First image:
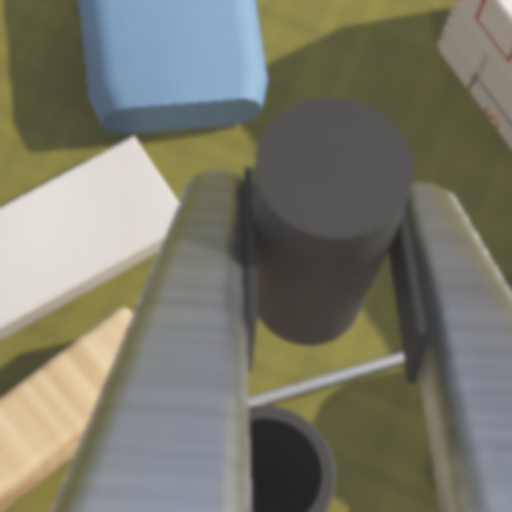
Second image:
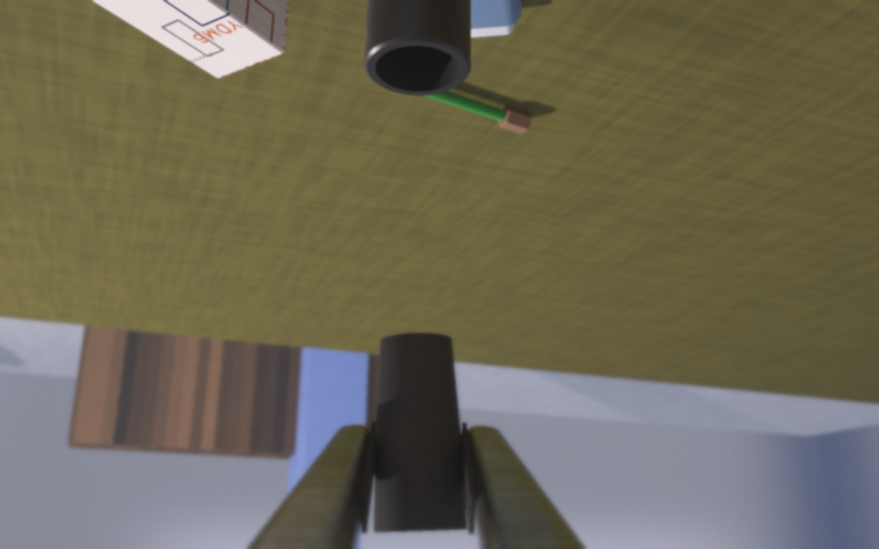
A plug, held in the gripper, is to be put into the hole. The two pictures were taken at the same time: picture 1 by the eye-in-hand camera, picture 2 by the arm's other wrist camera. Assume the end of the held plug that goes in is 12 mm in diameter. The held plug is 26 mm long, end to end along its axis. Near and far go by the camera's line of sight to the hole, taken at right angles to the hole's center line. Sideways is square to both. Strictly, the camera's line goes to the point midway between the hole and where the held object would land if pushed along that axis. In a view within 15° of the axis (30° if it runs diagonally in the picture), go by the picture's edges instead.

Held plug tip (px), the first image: (306, 294)
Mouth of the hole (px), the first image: (266, 472)
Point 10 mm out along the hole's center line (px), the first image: (276, 448)
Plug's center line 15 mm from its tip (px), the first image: (321, 226)
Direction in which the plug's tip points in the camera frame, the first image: [0.01, 0.46, 0.89]
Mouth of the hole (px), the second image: (417, 69)
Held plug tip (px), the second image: (416, 340)
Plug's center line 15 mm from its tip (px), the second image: (418, 446)
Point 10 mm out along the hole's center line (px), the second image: (416, 129)
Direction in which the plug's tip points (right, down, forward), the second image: [-0.03, -0.96, 0.28]
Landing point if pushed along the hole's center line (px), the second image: (421, 92)
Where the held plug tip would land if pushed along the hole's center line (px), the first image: (263, 416)

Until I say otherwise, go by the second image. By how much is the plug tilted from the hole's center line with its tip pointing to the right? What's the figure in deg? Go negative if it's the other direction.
-2.4

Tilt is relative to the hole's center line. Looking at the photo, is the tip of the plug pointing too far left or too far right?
It's pointing too far left.

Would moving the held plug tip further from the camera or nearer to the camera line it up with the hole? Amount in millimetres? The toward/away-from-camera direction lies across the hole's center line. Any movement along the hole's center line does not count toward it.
Nearer, 7 mm

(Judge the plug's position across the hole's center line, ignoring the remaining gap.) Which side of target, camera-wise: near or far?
Far.

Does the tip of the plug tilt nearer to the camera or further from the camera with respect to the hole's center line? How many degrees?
Nearer, 2.2°

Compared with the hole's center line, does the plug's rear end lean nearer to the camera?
No

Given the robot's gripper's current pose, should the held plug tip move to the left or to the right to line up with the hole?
Left

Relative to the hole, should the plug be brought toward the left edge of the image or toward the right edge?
It should be brought toward the left edge.

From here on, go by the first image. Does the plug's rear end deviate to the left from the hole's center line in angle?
Yes

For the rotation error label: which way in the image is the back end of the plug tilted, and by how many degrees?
Left, 3.0°

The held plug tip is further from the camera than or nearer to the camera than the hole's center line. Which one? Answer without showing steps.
Further
